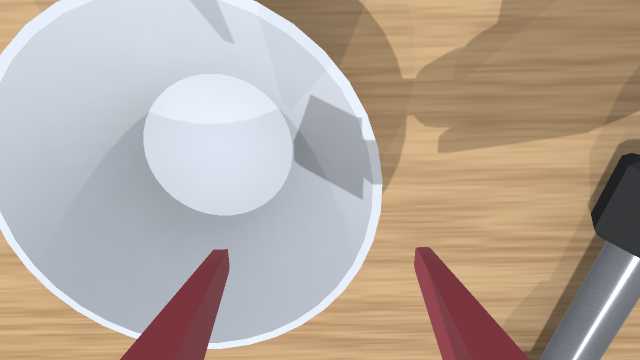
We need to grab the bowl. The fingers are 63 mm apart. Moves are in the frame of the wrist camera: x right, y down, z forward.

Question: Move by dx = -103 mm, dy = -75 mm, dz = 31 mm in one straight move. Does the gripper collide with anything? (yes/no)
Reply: yes

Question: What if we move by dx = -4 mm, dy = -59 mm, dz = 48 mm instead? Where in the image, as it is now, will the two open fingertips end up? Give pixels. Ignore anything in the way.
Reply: (242, 109) and (380, 107)

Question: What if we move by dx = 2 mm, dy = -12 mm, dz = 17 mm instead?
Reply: (244, 216) and (409, 215)

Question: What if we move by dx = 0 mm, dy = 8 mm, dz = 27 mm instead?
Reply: (243, 264) and (399, 263)

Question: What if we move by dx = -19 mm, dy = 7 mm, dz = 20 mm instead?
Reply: (191, 265) and (354, 264)

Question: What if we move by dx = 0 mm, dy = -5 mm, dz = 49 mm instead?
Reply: (252, 226) and (390, 225)

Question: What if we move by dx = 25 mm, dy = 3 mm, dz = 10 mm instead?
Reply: (302, 260) and (476, 258)

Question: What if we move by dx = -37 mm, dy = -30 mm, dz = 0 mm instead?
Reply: (120, 169) and (306, 167)

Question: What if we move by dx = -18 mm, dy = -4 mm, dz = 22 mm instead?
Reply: (196, 236) and (357, 235)
